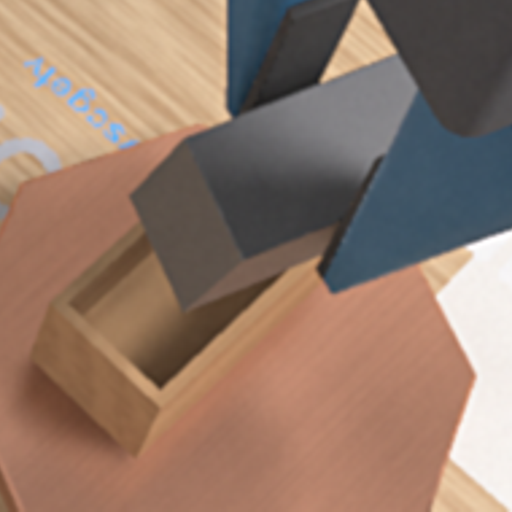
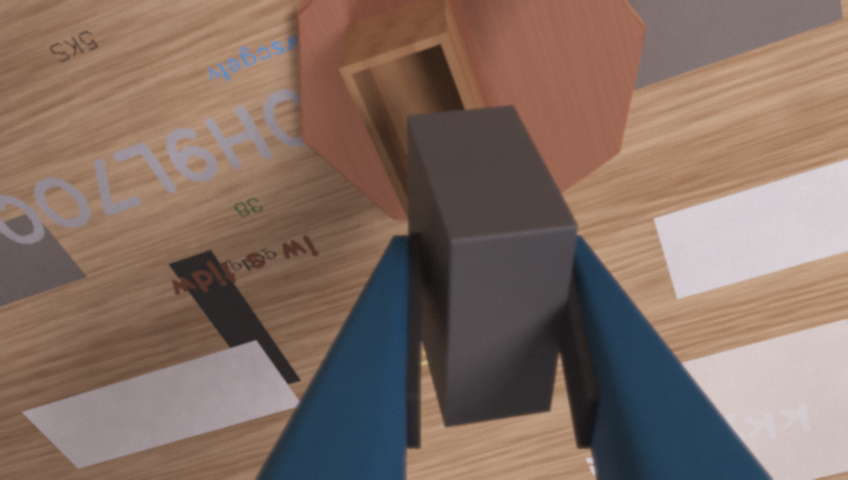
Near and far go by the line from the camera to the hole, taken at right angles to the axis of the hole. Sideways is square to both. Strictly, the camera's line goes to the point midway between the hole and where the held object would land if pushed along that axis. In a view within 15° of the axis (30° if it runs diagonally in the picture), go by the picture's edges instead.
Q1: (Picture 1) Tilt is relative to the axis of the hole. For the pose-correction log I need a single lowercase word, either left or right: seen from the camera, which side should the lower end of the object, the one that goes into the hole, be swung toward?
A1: right

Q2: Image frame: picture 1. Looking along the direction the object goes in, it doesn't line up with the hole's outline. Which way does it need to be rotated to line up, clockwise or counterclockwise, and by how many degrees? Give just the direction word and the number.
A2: counterclockwise 20

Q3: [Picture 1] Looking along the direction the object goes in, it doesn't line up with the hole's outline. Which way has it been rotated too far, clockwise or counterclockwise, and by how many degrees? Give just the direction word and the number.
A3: clockwise 20

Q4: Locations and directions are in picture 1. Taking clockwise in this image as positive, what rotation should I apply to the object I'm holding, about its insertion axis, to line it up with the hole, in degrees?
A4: -20°

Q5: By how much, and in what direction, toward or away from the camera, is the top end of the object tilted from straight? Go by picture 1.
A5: 9° toward the camera

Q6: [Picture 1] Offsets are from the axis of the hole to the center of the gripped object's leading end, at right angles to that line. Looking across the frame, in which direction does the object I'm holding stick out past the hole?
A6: To the right.

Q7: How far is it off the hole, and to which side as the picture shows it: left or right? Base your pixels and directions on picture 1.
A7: 5.7 mm to the right
